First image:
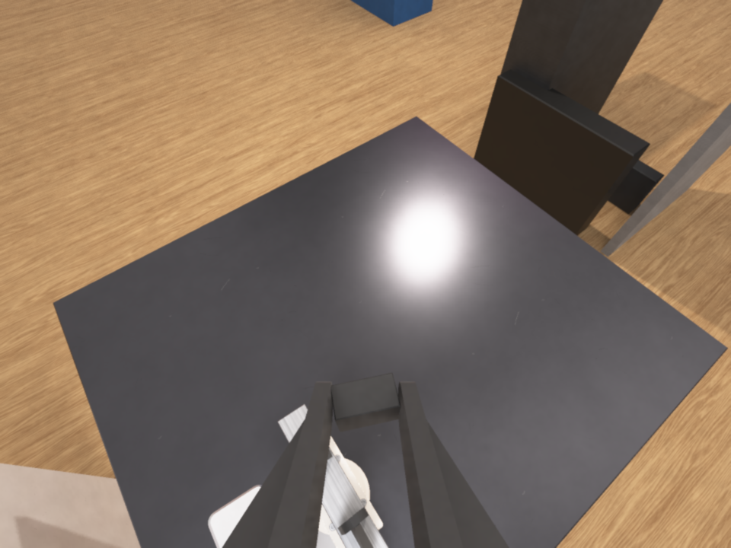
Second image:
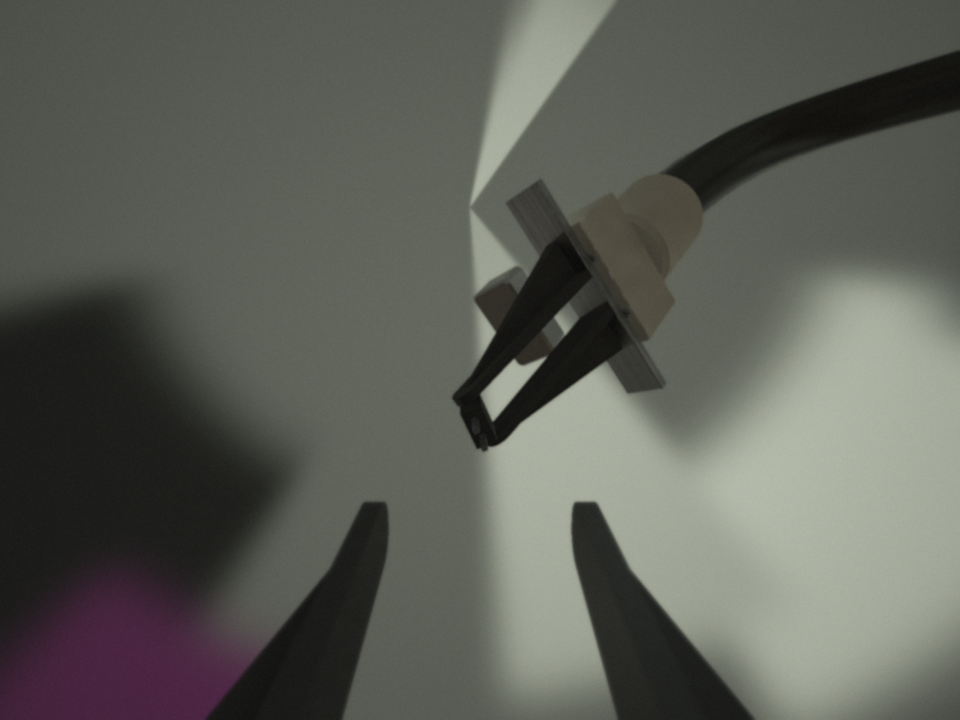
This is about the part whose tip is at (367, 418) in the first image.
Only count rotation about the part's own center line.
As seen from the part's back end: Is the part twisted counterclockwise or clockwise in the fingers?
Counterclockwise

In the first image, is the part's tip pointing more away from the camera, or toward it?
Away

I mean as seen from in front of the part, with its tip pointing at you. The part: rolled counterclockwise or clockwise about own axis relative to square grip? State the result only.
Clockwise

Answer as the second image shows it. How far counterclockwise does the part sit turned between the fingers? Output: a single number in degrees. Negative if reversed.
-11
